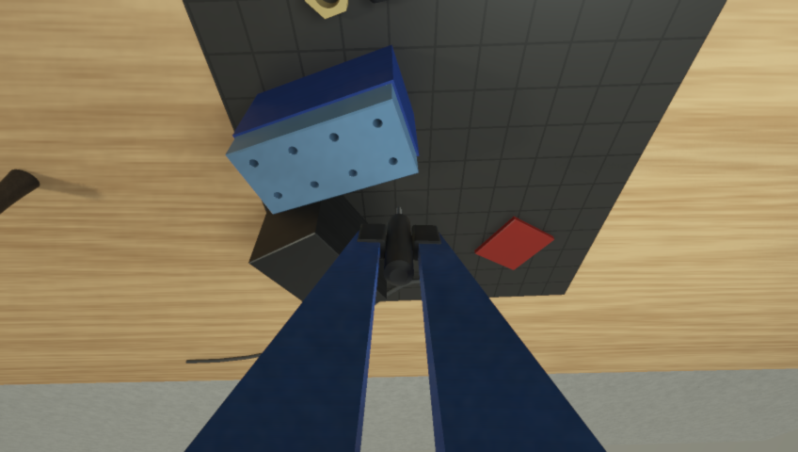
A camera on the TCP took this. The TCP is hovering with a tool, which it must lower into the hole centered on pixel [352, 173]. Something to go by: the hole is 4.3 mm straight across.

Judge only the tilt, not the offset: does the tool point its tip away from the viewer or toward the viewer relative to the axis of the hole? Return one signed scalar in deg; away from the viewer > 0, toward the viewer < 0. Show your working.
If it were straight, the tool would be seen about 41° from end-on
It's seen about 21° from end-on
Its tail end leans 41 - 21 = 20° toward the viewer, so its tip points away from the viewer
=> 20
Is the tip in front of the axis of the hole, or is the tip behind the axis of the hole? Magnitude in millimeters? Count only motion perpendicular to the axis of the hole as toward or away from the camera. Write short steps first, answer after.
Tip at (398, 206), hole at (352, 173)
Gap along the axis ≈ 8.0 mm
Pushed straight in, it lands at (398, 196)
Its miss has a component of 21.2 px away from the viewer
Scale that way ≈ 1.6 px/mm
Offset = 21.2 / 1.6 = 13.2 mm
=> behind, 13.2 mm
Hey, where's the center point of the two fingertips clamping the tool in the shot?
(399, 233)
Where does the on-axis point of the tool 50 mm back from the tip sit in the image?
(398, 256)
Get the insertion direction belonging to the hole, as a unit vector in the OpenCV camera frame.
[-0.03, -0.70, 0.71]
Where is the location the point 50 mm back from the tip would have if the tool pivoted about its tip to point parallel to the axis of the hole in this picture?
(402, 291)
